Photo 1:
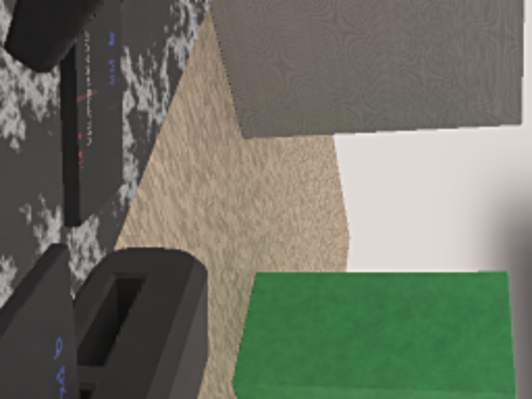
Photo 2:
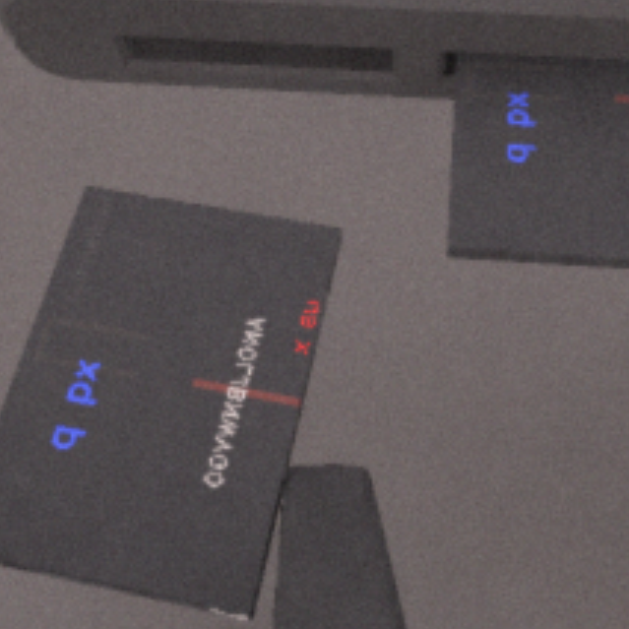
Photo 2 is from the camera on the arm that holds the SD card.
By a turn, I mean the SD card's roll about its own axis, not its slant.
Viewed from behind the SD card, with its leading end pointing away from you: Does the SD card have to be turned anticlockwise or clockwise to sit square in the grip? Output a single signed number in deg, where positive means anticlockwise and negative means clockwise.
-2
